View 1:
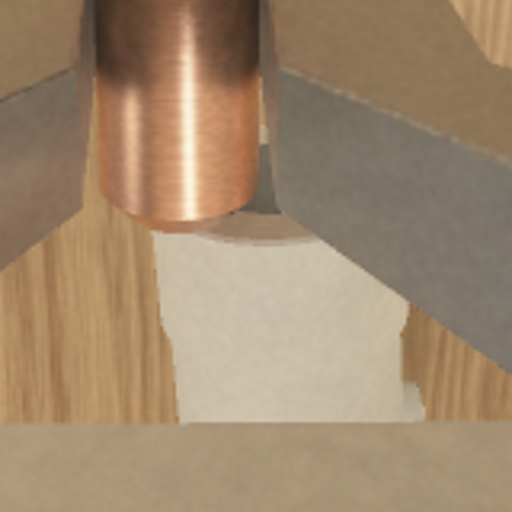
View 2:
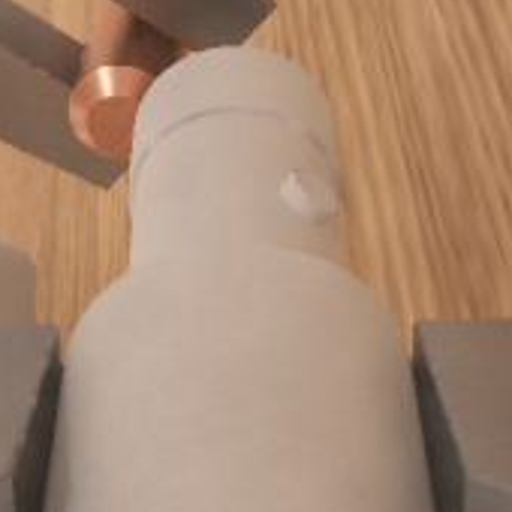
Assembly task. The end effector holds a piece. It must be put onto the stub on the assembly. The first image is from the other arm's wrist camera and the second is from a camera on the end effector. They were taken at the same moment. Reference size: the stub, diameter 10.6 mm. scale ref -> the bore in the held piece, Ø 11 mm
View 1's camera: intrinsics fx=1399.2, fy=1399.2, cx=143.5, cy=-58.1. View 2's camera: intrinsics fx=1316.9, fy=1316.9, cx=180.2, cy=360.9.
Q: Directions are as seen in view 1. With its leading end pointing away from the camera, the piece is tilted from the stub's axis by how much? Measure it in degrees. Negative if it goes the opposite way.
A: -2
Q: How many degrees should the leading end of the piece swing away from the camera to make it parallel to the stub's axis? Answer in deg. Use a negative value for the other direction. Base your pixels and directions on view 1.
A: 2
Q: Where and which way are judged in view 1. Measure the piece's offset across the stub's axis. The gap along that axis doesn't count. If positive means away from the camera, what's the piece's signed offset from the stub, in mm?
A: +8.6 mm
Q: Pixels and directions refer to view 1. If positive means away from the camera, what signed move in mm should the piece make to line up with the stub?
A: -8.6 mm
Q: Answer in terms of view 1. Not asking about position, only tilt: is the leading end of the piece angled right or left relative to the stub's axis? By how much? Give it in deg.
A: left, 4 degrees
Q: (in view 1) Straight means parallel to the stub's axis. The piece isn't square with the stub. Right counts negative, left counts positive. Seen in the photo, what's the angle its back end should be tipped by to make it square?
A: 4°
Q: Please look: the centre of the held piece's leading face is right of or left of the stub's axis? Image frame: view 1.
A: right
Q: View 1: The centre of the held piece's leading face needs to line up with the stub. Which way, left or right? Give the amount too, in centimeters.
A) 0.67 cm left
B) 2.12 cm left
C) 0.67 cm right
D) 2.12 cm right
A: A
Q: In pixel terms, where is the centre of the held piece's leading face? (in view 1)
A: (275, 177)
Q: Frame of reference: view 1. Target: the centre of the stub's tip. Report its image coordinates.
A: (179, 210)
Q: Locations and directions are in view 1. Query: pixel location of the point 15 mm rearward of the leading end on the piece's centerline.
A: (286, 353)
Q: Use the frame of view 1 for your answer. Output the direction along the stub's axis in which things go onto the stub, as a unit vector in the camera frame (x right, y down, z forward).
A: [-0.02, -0.96, -0.27]
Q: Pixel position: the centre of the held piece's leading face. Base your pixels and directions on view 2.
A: (233, 135)
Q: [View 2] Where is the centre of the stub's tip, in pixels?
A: (120, 125)
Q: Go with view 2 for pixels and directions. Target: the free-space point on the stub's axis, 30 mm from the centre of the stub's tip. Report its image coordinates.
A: (72, 333)
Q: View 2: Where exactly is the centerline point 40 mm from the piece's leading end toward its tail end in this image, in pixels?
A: (236, 432)
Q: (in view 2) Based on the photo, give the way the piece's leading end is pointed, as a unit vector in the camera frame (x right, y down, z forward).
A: [0.03, -0.65, 0.76]
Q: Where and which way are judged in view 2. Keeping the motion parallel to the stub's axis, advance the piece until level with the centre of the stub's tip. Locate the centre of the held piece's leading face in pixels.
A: (234, 126)
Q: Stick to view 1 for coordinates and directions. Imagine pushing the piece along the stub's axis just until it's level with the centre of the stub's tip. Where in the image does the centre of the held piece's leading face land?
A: (275, 157)
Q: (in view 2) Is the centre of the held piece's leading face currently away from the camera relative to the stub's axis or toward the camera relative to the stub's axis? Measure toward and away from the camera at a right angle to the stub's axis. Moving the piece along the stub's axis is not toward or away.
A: toward
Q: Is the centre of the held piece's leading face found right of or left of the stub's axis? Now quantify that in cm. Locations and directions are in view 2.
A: right, 1.07 cm
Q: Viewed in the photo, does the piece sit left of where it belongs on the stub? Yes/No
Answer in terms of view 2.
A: No
